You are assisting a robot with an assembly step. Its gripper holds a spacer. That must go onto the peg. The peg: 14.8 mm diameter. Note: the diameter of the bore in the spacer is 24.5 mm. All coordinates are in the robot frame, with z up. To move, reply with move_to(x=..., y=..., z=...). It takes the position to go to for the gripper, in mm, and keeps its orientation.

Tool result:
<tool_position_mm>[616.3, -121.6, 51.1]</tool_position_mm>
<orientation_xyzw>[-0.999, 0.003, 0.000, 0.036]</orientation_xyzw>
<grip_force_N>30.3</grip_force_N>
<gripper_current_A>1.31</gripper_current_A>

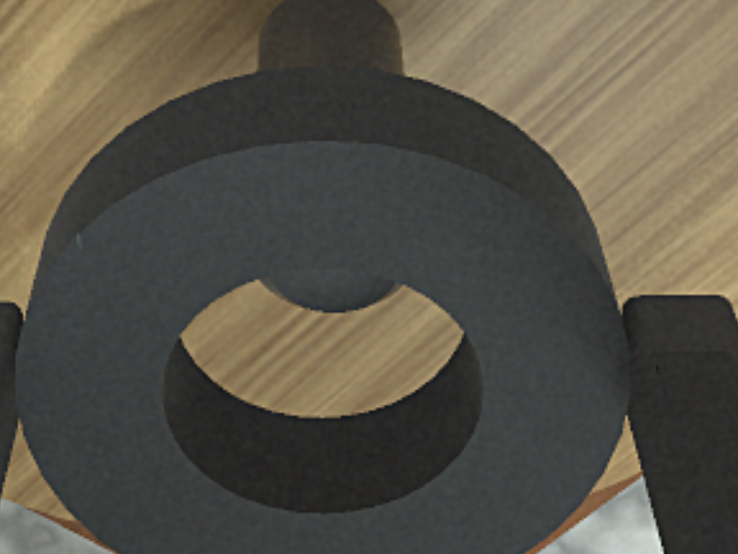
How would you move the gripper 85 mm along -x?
move_to(x=531.3, y=-121.6, z=51.1)

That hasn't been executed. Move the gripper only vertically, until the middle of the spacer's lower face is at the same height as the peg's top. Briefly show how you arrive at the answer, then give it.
Now at [616.3, -121.6, 51.1]
Move by [0.0, 0.0, -3.1]
x: 616.3 + 0.0 = 616.3
y: -121.6 + 0.0 = -121.6
z: 51.1 - 3.1 = 48.0
Answer: move_to(x=616.3, y=-121.6, z=48.0)
